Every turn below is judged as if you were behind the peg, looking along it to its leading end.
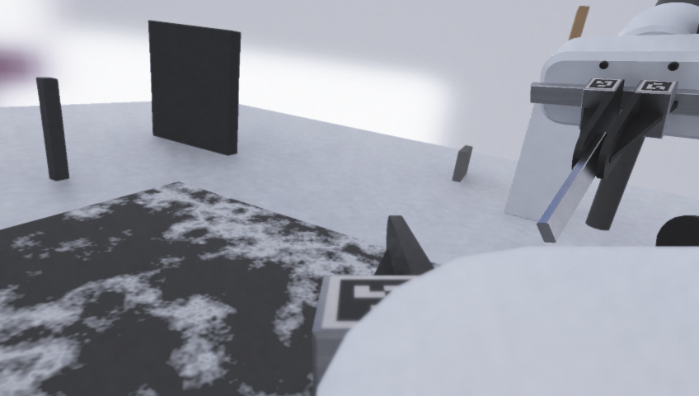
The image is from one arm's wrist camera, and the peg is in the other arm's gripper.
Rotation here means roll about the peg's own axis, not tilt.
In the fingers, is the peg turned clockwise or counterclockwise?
clockwise
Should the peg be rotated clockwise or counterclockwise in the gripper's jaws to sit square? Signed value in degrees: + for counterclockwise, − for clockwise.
+21
